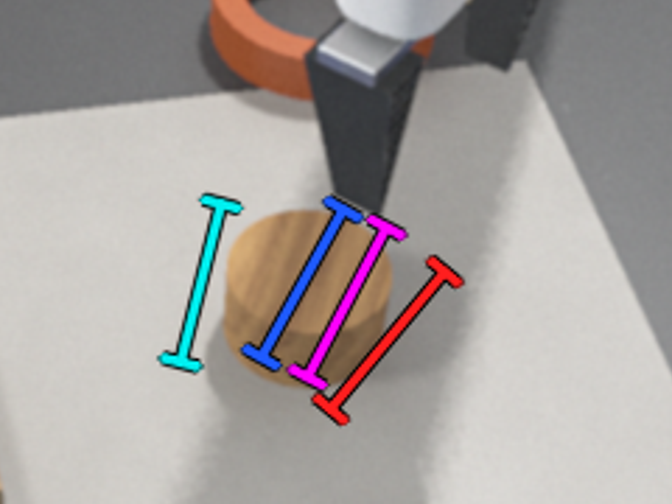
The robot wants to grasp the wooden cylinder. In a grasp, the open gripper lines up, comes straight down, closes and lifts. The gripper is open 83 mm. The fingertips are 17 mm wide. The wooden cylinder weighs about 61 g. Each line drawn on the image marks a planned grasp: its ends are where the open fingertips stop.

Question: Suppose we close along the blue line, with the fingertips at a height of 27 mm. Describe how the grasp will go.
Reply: It's held firmly, and lifts cleanly.
